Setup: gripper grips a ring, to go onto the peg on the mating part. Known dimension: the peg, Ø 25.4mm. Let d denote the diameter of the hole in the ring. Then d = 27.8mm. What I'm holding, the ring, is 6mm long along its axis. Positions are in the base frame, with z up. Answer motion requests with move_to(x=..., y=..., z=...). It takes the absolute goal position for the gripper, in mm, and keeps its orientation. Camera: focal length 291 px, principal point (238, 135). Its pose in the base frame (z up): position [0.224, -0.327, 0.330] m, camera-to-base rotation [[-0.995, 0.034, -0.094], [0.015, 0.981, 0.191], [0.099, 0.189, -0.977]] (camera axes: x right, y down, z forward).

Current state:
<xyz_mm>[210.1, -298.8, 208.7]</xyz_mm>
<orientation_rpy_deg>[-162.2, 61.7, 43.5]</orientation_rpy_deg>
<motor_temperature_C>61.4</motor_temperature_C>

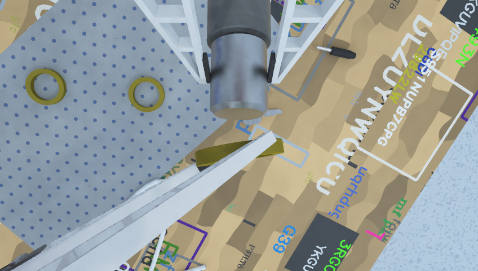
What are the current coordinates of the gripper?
[210.1, -298.8, 208.7]
